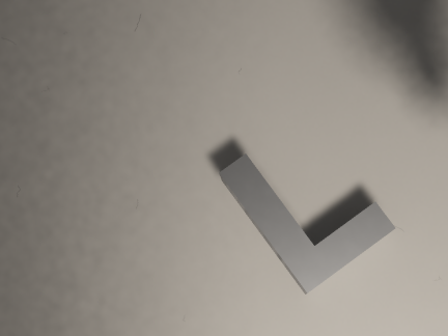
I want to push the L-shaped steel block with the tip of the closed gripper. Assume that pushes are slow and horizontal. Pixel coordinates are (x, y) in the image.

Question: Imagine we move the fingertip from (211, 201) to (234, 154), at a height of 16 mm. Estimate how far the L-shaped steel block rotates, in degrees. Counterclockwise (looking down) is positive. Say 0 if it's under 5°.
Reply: -16
